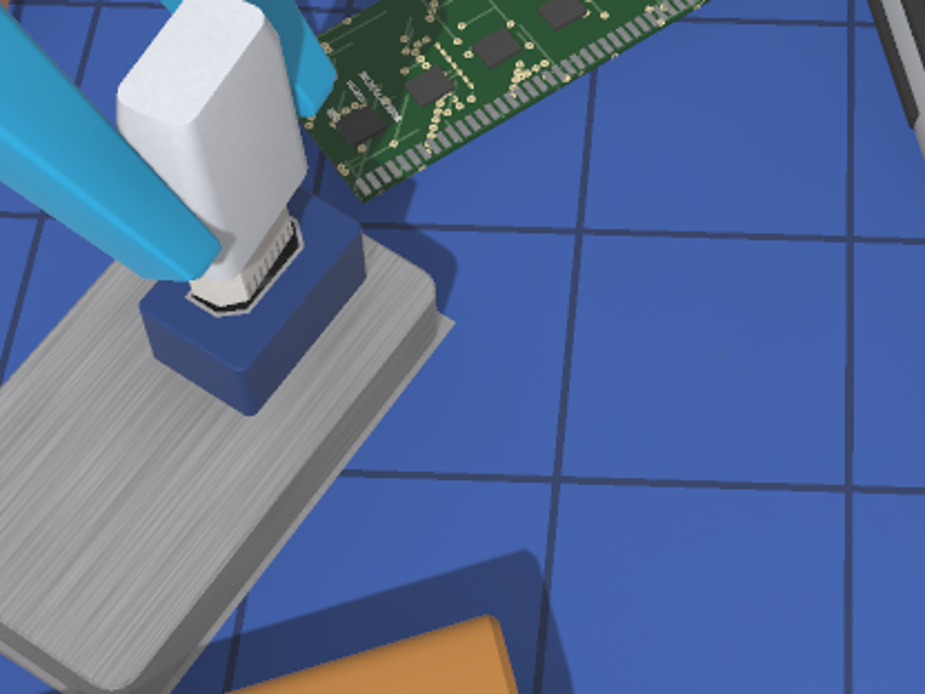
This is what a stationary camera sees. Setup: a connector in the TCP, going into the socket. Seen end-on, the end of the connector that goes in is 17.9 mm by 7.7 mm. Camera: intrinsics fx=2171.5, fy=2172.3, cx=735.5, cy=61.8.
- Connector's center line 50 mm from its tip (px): (195, 69)
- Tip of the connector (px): (248, 257)
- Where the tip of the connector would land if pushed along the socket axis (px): (250, 265)

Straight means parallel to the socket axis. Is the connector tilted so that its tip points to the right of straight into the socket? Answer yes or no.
yes

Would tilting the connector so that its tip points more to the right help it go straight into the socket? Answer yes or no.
no

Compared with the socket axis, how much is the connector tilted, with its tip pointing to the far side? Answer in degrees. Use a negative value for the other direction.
-1.4
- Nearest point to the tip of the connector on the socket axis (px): (250, 256)
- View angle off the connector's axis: 30.1°

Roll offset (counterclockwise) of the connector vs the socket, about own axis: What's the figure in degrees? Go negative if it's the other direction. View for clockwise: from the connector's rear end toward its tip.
+6.3

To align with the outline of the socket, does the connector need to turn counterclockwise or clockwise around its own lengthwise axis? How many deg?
Clockwise, 6.3°
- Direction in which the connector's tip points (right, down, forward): [-0.05, 0.56, 0.83]
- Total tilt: 2.6°
